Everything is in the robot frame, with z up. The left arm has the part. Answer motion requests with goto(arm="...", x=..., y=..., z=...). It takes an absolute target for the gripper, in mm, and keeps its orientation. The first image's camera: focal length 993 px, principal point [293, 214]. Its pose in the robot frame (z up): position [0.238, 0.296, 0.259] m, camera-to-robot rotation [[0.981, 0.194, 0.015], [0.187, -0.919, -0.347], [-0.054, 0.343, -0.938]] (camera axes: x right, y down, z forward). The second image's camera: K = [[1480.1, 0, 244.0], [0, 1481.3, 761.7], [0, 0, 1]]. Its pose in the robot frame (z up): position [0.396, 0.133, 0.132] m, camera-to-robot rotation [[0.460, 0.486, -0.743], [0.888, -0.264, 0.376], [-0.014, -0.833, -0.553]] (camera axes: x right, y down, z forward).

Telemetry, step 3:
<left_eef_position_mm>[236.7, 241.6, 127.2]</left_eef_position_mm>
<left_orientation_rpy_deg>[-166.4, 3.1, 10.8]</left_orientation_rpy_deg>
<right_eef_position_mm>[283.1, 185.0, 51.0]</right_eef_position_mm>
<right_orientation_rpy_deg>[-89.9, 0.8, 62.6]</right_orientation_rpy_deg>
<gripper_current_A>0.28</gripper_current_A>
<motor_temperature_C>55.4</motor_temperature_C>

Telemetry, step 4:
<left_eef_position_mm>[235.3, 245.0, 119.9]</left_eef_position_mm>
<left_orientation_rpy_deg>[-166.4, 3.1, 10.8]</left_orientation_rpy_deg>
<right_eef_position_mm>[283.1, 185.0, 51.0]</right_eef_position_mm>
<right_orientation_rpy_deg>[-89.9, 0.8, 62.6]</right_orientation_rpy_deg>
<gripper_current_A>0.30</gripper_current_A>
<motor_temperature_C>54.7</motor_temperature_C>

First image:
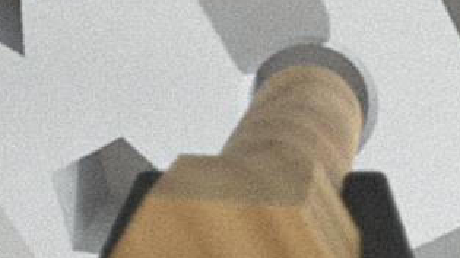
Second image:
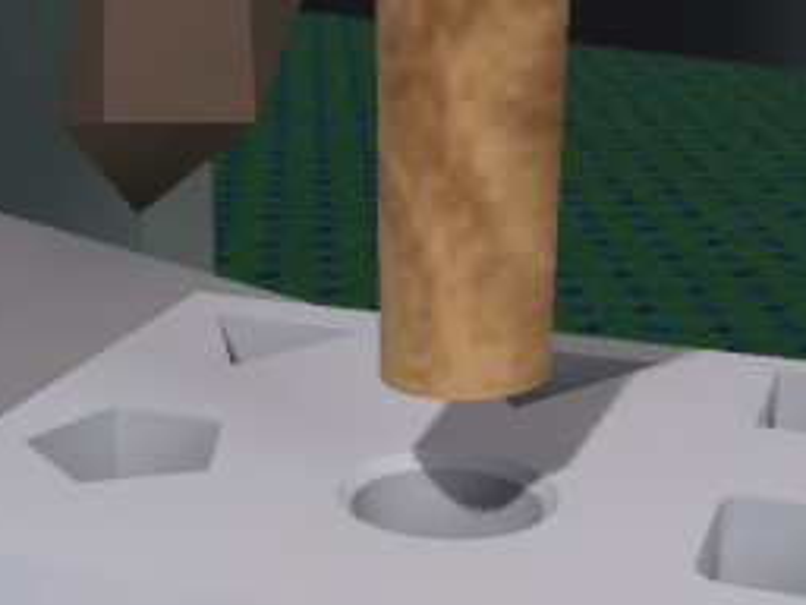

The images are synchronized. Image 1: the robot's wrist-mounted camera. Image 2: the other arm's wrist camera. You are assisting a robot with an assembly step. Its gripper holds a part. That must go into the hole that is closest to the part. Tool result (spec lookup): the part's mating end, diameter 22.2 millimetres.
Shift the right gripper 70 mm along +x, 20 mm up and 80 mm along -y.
goto(arm="right", x=353.1, y=105.0, z=71.0)
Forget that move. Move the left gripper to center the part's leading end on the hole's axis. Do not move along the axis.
goto(arm="left", x=235.3, y=243.6, z=119.9)
